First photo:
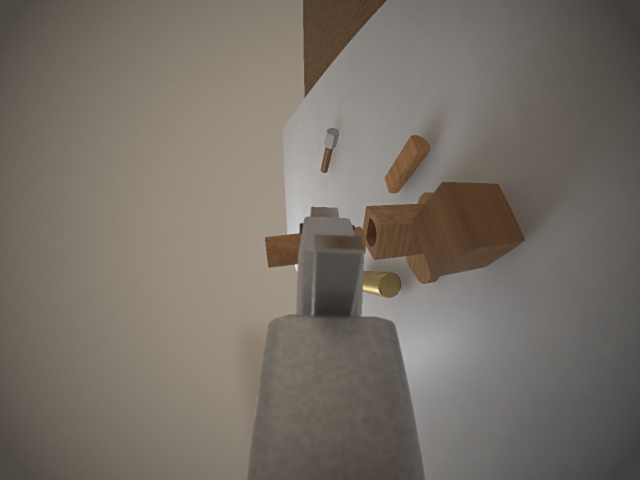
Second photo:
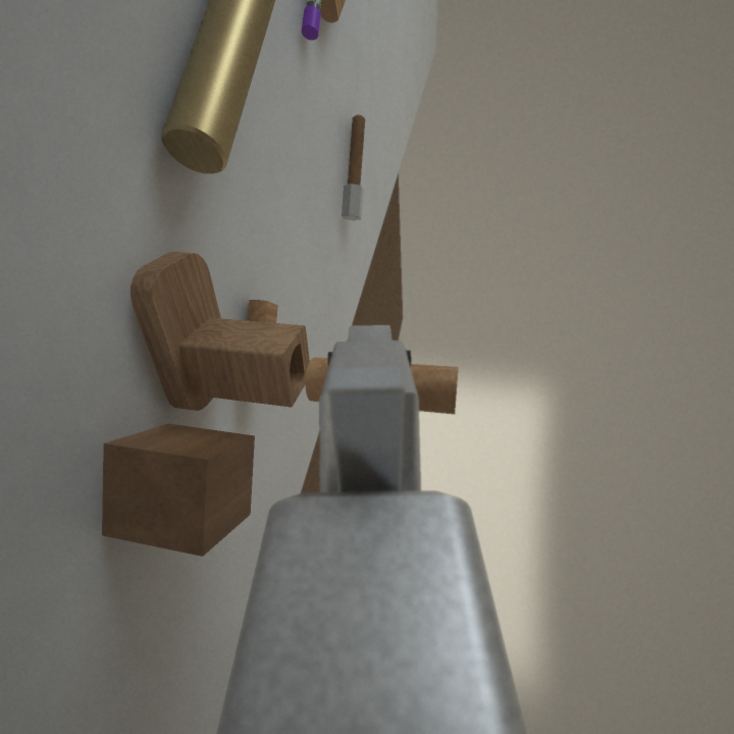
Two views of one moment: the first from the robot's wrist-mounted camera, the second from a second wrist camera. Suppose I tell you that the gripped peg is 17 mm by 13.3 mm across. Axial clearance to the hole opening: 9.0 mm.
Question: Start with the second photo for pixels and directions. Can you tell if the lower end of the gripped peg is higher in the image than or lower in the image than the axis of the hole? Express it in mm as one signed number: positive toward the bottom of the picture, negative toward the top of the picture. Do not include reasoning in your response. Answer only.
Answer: +5
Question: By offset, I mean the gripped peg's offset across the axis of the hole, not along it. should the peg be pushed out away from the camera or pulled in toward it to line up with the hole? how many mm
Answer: pushed out away from the camera, 6 mm
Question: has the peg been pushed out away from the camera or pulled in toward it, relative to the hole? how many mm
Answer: pulled in toward the camera, 6 mm
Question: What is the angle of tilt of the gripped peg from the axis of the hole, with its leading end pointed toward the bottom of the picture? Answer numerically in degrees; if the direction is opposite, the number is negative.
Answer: +2
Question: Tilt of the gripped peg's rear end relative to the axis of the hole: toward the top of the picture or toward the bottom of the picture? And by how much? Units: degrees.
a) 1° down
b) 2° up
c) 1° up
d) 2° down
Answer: b
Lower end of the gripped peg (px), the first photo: (360,241)
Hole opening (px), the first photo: (370,232)
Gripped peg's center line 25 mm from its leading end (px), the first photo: (318,246)
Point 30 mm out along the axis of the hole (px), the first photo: (322,236)
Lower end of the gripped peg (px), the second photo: (313,379)
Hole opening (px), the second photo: (298,365)
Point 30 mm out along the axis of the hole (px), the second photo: (371,373)
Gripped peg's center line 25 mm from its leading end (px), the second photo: (377,384)
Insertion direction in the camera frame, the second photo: [-0.98, -0.10, 0.19]
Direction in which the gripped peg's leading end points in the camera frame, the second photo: [-0.97, -0.07, 0.21]
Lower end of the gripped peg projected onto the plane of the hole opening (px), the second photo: (291,376)
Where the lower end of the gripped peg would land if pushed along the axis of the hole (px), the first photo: (375,239)
